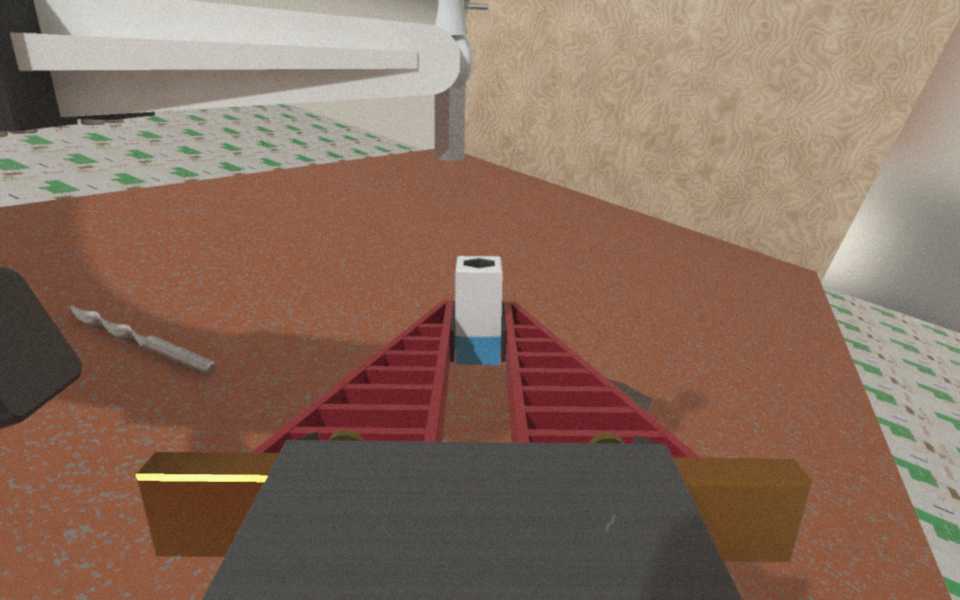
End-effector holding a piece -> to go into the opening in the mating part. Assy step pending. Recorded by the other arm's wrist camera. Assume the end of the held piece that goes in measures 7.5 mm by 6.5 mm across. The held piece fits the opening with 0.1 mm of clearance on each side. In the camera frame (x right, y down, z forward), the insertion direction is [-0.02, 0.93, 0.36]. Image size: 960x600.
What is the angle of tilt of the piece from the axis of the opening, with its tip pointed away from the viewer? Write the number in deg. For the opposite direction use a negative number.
9
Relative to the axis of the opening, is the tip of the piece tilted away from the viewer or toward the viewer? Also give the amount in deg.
9° away
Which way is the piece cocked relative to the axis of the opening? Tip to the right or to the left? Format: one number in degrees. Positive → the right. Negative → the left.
-1
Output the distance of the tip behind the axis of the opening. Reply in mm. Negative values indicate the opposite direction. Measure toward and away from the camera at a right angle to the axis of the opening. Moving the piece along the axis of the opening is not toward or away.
3.4
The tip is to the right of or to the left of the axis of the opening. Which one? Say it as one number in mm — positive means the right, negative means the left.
-6.9
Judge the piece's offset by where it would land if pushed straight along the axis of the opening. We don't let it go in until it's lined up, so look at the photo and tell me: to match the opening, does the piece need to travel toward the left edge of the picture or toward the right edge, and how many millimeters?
Toward the right edge, 6.9 mm
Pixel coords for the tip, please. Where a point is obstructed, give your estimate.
(449, 157)
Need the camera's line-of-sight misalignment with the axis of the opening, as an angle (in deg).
73
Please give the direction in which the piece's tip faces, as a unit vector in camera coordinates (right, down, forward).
[-0.04, 0.87, 0.50]
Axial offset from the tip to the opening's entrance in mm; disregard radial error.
23.9 mm
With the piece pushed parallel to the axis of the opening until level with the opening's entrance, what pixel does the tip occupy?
(450, 258)
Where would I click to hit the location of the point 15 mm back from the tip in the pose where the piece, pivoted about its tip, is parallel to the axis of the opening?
(449, 86)
